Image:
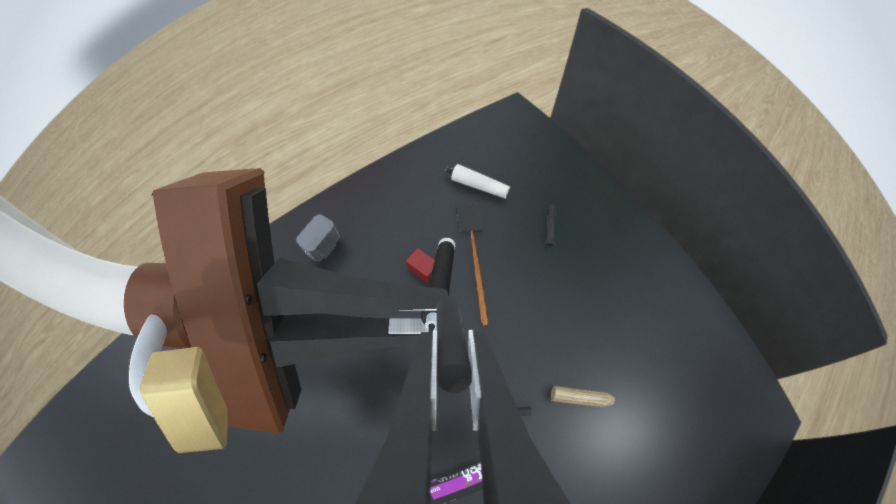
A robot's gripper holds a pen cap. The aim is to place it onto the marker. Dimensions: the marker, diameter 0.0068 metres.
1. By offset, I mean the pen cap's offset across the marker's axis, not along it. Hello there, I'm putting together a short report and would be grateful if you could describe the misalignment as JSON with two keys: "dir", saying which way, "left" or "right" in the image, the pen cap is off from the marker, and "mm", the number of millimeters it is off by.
{"dir": "right", "mm": 5.8}

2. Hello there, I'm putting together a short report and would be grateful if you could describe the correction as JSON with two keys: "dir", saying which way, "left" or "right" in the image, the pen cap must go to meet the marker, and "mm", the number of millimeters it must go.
{"dir": "left", "mm": 5.8}

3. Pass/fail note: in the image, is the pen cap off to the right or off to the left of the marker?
Off to the right

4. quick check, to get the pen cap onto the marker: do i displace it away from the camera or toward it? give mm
away from the camera, 18.1 mm

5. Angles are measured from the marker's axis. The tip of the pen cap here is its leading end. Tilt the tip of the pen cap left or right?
Right

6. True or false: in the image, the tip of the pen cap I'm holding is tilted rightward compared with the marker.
False

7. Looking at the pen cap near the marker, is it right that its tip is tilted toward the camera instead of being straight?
No

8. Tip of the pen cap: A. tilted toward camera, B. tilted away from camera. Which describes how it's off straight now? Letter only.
B
